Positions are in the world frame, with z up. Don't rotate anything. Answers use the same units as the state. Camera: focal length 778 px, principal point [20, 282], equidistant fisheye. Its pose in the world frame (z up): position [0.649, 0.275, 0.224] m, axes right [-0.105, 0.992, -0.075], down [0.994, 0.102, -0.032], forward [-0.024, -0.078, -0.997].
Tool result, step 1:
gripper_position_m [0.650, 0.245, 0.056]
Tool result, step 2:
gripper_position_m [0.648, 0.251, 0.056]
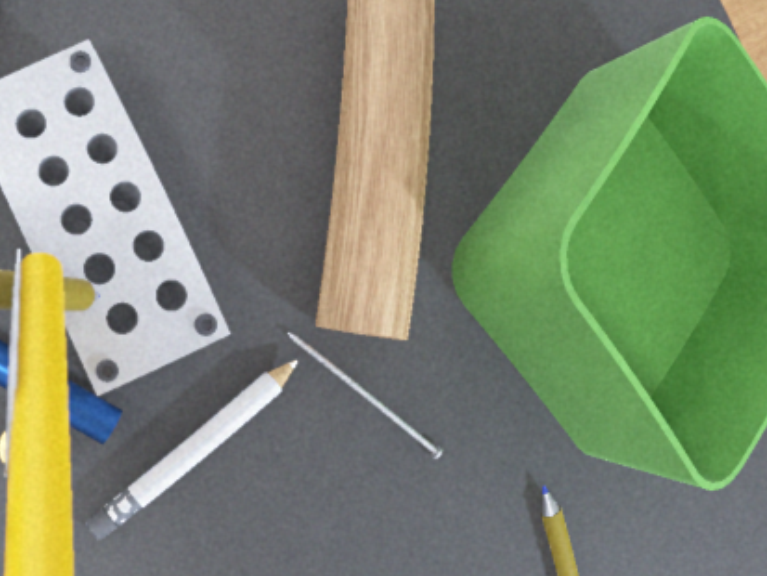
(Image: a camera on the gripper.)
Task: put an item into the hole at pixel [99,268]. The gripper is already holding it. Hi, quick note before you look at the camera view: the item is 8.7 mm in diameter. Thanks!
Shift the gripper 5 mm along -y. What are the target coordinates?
[0.648, 0.246, 0.056]

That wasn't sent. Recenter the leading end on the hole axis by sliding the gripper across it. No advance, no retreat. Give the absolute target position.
[0.640, 0.250, 0.056]

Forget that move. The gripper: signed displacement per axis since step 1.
[-0.002, 0.006, 0.000]
